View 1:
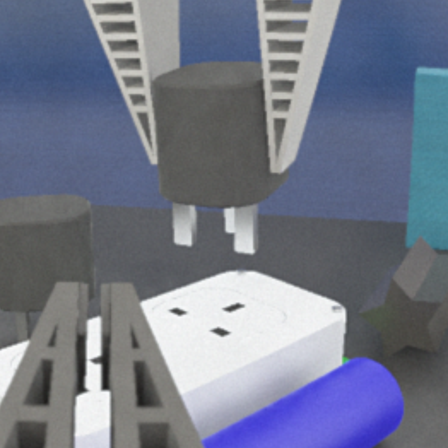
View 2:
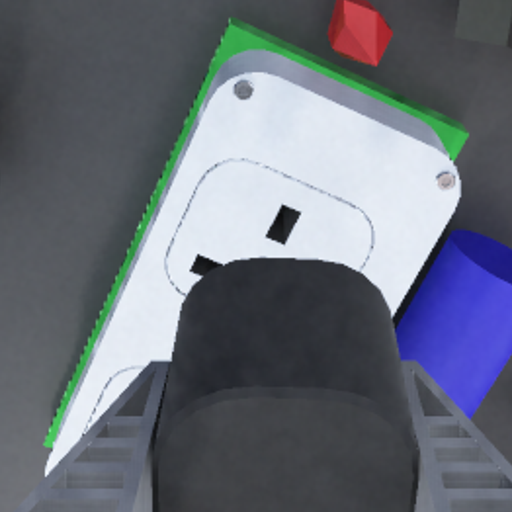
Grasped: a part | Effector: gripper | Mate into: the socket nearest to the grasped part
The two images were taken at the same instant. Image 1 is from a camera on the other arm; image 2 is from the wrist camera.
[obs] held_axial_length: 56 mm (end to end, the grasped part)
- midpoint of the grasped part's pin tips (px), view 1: (227, 236)

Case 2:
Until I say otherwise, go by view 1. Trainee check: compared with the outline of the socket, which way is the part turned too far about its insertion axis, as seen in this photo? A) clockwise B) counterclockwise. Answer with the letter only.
B

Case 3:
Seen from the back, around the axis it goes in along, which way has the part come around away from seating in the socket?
Counterclockwise
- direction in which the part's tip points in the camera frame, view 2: [0.00, -0.45, 0.89]
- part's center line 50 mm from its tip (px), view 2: (283, 487)
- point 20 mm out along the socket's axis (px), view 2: (269, 293)
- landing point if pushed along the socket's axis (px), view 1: (226, 313)

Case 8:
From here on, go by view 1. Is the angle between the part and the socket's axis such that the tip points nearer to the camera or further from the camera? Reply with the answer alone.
further
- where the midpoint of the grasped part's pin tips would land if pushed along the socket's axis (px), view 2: (281, 248)

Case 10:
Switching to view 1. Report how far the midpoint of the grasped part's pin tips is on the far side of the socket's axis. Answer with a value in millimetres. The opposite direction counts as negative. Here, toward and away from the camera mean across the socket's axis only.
-0.2
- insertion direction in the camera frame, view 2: [-0.02, -0.40, 0.92]

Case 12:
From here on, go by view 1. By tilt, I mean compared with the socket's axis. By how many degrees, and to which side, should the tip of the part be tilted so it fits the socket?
2° to the left
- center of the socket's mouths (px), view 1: (218, 313)
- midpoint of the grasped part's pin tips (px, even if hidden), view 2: (283, 310)
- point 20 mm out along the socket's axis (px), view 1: (218, 260)
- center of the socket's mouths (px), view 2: (269, 252)
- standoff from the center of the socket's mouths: 28.9 mm
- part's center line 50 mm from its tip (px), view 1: (220, 91)
